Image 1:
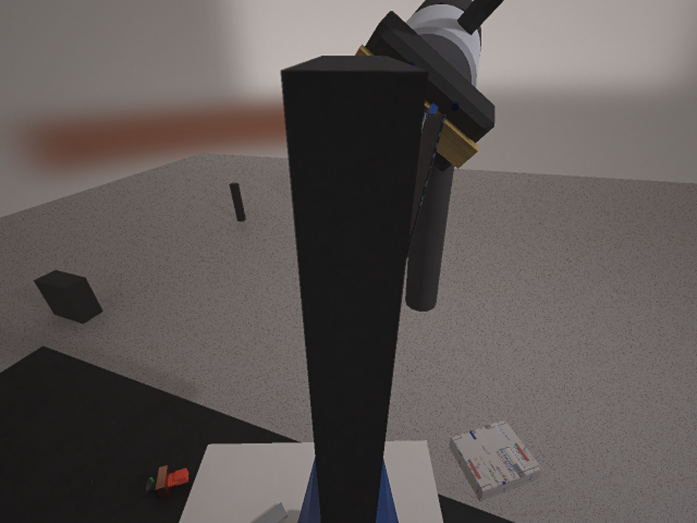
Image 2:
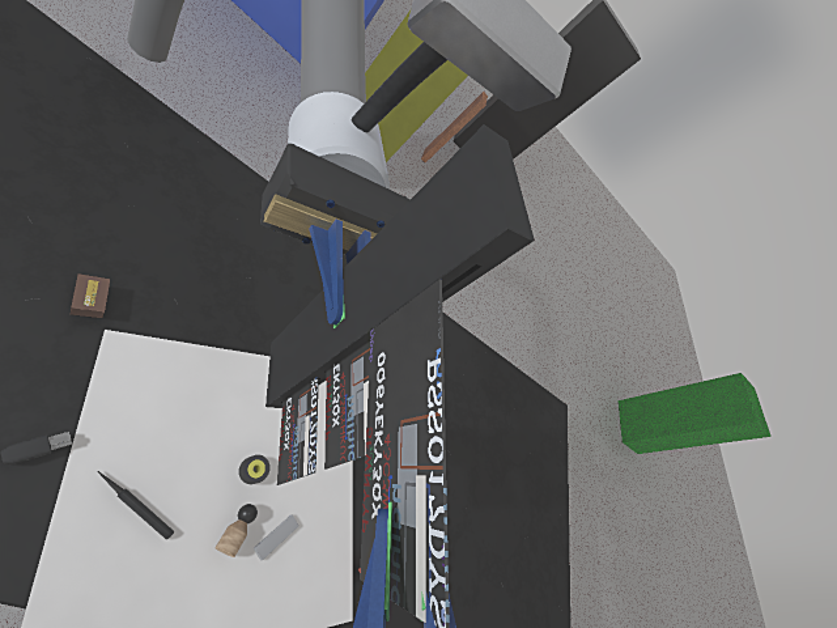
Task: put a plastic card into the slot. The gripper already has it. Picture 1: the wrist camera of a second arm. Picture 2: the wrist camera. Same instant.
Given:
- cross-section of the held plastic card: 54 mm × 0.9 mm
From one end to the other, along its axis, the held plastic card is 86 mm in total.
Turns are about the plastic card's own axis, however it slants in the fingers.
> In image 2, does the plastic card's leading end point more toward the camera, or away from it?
Away

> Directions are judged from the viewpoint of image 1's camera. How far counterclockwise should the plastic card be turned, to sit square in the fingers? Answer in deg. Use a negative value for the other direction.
-26

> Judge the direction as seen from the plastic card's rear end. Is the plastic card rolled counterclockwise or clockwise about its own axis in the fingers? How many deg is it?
Clockwise, 26°

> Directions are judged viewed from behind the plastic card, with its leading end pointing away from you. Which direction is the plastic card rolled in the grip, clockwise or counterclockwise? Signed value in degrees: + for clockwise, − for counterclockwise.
26

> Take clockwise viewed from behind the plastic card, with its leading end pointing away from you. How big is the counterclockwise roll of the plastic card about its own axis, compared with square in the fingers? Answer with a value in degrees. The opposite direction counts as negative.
-26
